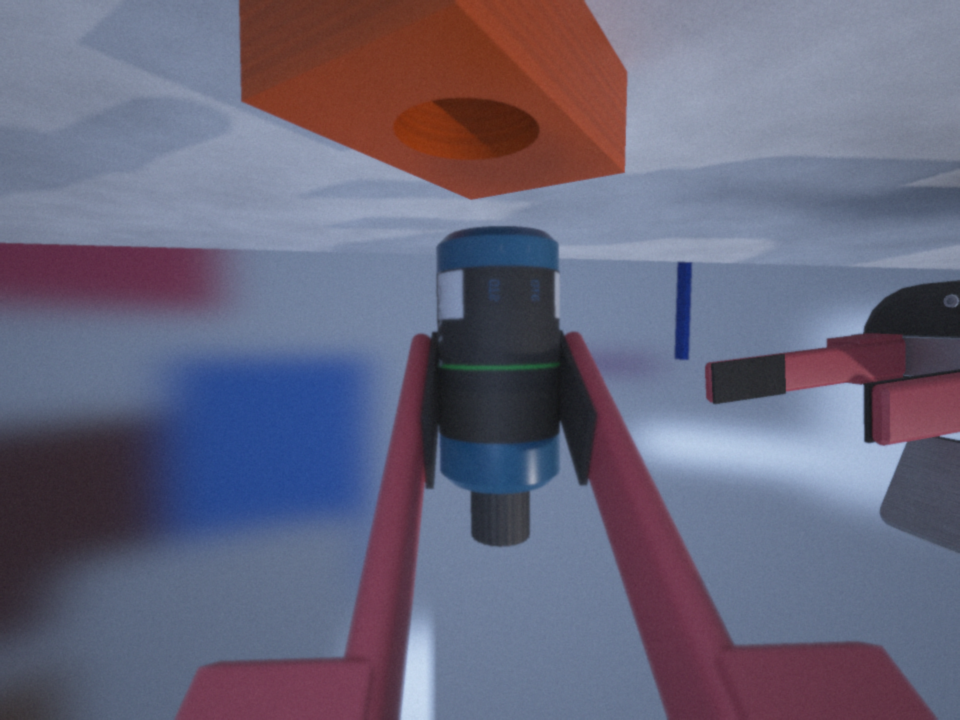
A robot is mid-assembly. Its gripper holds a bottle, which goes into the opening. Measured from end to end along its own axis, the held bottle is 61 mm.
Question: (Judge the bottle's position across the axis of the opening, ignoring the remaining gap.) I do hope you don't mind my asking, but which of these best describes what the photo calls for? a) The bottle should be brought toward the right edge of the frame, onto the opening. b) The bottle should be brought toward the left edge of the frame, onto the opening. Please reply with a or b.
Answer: b
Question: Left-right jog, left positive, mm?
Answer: 6.3 mm
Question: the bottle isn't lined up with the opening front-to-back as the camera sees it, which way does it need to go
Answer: back, away from the camera
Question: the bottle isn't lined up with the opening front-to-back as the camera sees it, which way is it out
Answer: forward, toward the camera
